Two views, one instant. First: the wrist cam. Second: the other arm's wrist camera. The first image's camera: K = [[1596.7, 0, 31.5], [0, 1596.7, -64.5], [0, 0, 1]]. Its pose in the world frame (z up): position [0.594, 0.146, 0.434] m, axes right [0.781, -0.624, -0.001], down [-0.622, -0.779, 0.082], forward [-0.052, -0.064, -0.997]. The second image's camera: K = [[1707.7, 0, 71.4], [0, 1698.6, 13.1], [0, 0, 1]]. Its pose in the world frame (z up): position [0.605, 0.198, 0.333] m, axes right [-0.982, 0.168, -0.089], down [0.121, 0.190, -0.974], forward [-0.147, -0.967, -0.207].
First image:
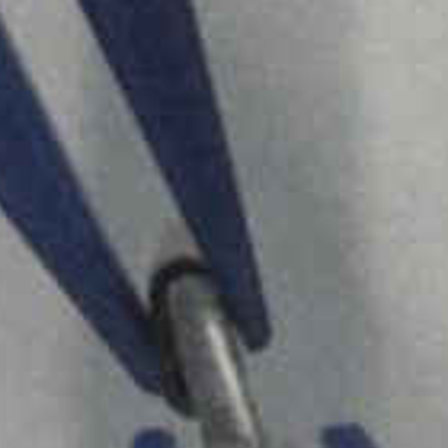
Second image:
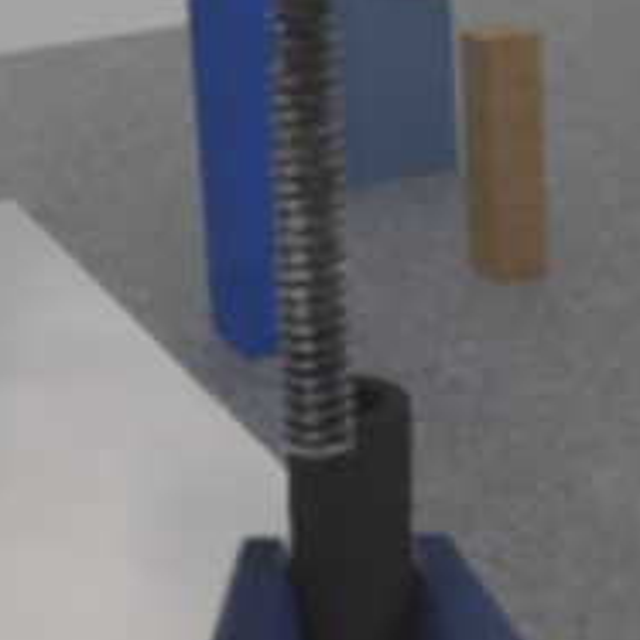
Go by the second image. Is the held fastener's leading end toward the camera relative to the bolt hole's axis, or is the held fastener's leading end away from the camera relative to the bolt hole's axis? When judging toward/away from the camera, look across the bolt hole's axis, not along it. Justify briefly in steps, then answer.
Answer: The second image: tip at (317, 446), bolt hole at (347, 398)
The first image: tip at (192, 296), bolt hole at (201, 378)
Let g be the gap along the axis, d the offset away from the second image's camera, and s the offset to the right in the second image
s ≈ -2.1 mm
In the second image it looks -3.1 mm out along the axis: 0.91 g + 0.42 d = -3.1
In the first image it looks -7.8 mm out along the axis: 0.37 g + 0.91 d + 0.16 s = -7.8
Solving: g = 0.5 mm, d = -8.4 mm
Final answer: Toward
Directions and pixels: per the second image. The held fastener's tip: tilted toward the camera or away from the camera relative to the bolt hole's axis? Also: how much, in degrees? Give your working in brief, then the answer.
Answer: If it were straight, the held fastener would be seen about 64° from end-on
It's seen about 73° from end-on
Its back end leans 73 - 64 = 9° away from the camera, so its tip points toward the camera
Final answer: 9 deg toward
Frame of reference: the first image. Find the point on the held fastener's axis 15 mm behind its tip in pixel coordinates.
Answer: (214, 373)
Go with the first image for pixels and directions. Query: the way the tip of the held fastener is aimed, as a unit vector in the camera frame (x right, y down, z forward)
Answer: [-0.04, -0.24, 0.97]
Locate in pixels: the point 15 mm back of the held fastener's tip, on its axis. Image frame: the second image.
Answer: (309, 218)
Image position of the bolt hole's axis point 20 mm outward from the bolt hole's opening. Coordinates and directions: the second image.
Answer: (342, 123)
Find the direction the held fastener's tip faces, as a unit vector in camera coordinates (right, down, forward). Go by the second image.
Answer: [0.04, 1.00, 0.05]
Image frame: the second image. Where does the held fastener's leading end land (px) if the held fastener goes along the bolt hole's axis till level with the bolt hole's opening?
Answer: (317, 453)
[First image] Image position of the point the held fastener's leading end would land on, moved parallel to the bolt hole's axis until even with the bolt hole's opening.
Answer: (191, 294)
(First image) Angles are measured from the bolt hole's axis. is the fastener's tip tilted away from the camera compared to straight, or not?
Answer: no
